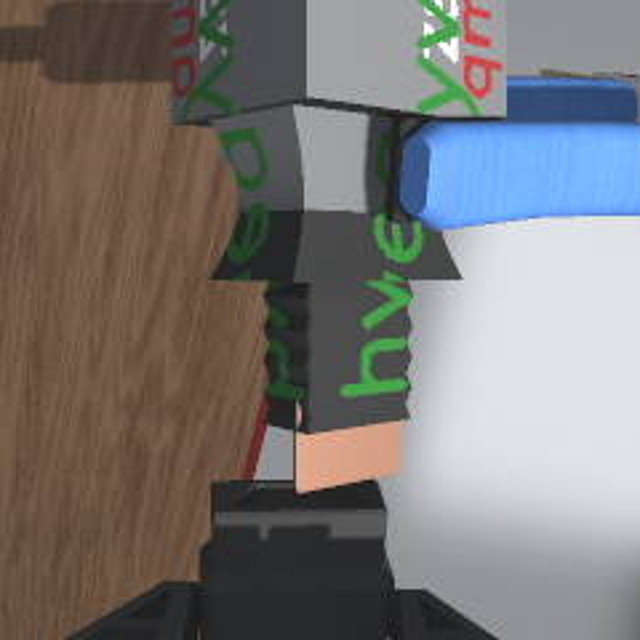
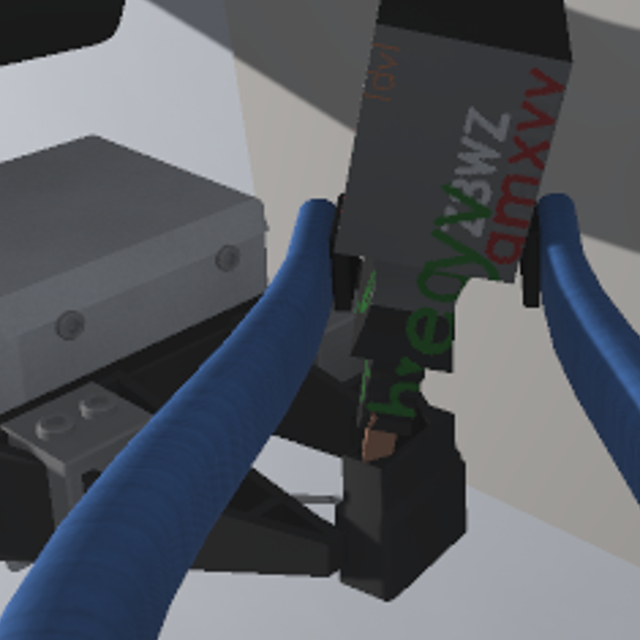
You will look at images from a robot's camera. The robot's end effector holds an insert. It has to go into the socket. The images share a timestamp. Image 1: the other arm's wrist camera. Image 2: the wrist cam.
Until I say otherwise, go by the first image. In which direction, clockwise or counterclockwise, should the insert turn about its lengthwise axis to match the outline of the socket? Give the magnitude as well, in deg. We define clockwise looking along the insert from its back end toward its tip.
clockwise, 33 degrees
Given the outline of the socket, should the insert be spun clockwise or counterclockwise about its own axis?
clockwise
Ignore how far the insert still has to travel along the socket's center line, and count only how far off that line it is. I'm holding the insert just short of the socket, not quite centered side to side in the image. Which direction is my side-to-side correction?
Leftward.
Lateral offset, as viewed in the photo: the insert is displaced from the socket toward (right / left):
Right
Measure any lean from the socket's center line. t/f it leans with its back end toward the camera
false
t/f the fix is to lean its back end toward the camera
true
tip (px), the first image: (337, 479)
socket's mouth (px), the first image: (298, 495)
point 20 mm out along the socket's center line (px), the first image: (304, 325)
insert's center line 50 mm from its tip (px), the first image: (340, 24)
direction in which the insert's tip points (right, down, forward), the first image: [0.00, 0.98, 0.18]
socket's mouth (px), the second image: (399, 433)
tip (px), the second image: (379, 432)
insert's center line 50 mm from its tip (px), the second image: (444, 141)
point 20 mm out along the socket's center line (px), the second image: (394, 316)
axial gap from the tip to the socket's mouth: 2.2 mm
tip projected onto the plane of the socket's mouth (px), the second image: (380, 445)
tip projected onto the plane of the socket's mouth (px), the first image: (336, 496)
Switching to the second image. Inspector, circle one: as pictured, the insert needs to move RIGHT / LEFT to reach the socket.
Right
